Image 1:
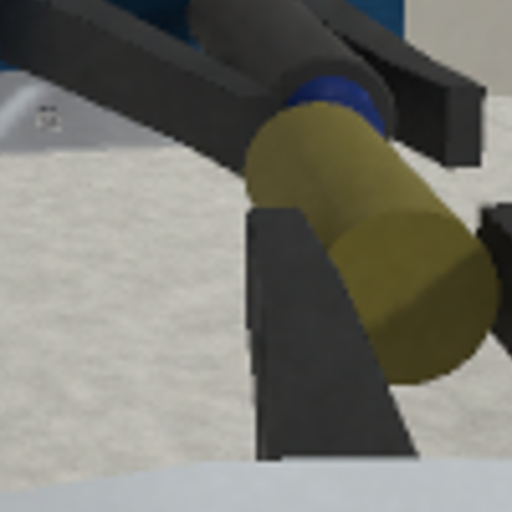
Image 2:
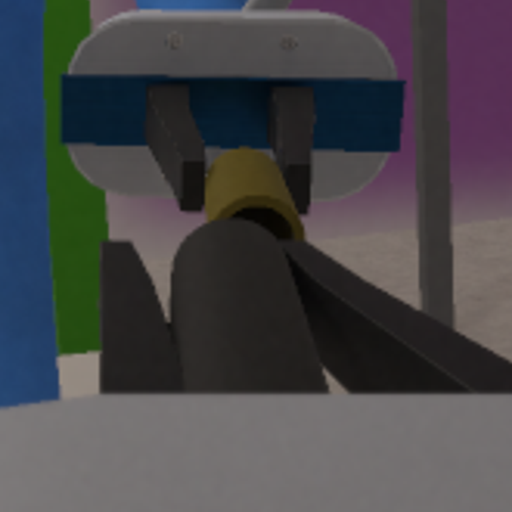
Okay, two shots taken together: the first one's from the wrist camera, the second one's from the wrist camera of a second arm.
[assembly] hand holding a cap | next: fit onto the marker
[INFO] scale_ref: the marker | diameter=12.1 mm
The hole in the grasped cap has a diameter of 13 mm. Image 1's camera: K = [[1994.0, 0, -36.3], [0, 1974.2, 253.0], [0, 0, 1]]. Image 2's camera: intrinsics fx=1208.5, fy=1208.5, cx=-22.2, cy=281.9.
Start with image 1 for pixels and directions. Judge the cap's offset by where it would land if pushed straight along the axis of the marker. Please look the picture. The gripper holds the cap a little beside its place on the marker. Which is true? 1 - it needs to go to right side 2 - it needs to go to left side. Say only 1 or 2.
1
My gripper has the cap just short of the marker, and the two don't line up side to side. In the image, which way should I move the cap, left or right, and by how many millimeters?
Right, 5.4 mm
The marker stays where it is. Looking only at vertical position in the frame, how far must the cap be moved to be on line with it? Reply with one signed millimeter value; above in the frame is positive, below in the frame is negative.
+1.0 mm
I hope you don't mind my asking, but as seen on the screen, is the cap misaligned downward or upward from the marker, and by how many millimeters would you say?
Downward, 1.0 mm
